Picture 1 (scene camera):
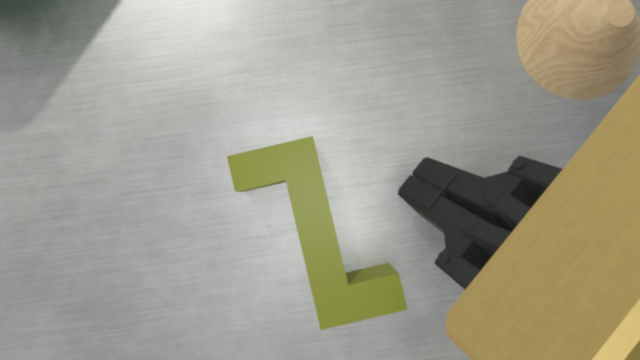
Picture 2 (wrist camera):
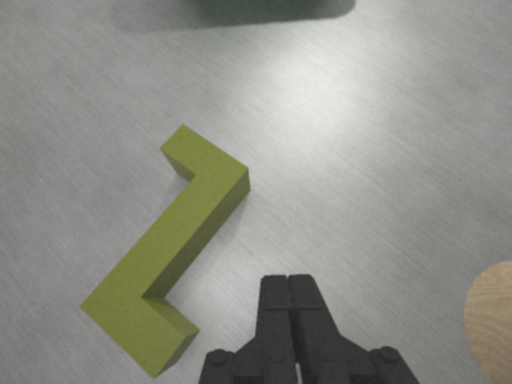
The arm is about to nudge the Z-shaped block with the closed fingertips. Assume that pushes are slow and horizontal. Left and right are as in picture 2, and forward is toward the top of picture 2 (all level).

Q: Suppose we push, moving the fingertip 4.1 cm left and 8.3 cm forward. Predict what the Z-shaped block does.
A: It slides, and turns counterclockwise by about 40° (seen from above).

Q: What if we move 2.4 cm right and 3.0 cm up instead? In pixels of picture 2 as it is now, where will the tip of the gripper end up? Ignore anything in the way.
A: (371, 298)
